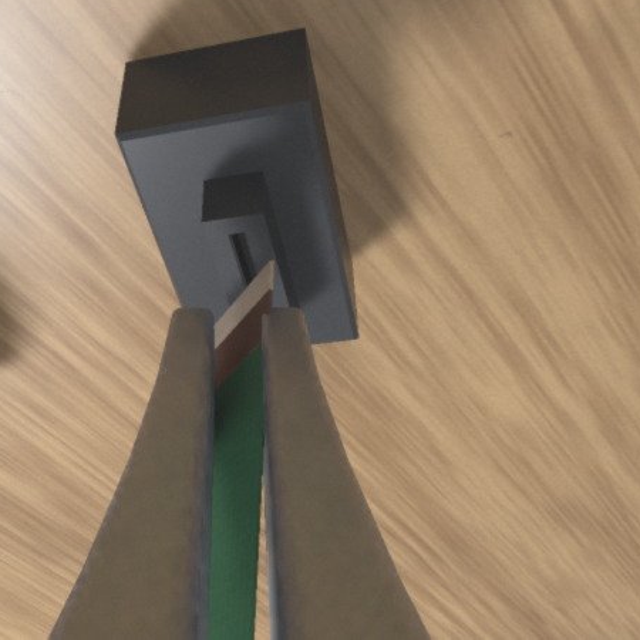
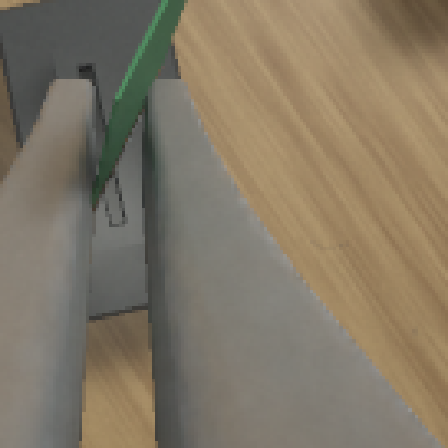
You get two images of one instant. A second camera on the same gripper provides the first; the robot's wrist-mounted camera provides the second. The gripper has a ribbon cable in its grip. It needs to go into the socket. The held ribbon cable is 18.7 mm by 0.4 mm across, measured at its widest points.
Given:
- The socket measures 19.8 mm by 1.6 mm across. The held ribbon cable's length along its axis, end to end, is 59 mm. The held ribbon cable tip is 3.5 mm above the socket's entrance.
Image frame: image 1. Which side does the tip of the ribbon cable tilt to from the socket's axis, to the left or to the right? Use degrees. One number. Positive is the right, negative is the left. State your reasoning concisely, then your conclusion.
Tip at [237, 301]
30 mm back along its center line: [218, 543]
If it were straight, that would be at [232, 528]
The difference has a component of 13.8 px to the left
At about 10.0 px/mm, that's 13.8 / 10.0 = 1.4 mm
Its tail end leans asin(1.4 / 30) = 3° that way, so its tip points to the right
Final answer: 3
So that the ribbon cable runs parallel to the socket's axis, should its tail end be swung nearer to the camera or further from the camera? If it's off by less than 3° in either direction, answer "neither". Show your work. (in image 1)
If it were straight, the ribbon cable would be seen about 48° from end-on
It's seen about 55° from end-on
Its tail end leans 55 - 48 = 7° further from the camera, so its tip points nearer to the camera
Final answer: nearer
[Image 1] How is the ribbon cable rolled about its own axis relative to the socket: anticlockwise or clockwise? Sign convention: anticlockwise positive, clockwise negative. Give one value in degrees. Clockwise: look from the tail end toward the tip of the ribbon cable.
-38
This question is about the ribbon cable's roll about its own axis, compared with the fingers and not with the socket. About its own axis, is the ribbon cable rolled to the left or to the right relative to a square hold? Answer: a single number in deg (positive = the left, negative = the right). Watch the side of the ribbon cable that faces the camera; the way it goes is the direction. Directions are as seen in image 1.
-25
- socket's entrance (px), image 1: [254, 291]
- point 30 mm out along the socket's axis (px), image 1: [253, 508]
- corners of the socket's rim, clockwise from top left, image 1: [230, 236], [244, 234], [276, 340], [263, 342]
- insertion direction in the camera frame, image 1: [0.07, -0.72, 0.69]
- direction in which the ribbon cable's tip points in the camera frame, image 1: [0.11, -0.79, 0.60]
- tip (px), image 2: [118, 157]
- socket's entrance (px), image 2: [101, 143]
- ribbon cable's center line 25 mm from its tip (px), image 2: [136, 105]
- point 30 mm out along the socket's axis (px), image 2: [101, 114]
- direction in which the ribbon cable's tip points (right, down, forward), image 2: [-0.06, 0.25, 0.97]
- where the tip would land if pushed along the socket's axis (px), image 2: [118, 159]
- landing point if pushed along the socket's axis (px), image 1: [237, 280]
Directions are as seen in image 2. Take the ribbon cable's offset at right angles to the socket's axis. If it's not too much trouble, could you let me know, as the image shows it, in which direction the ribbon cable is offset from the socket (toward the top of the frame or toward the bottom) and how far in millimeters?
Toward the bottom of the frame, 1.9 mm
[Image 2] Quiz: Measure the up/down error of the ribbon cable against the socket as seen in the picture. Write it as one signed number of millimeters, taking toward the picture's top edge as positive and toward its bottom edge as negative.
-1.9 mm
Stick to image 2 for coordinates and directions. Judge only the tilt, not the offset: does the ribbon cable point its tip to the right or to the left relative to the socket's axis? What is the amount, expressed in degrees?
3° left
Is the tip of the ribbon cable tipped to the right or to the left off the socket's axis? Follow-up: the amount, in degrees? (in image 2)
3° left
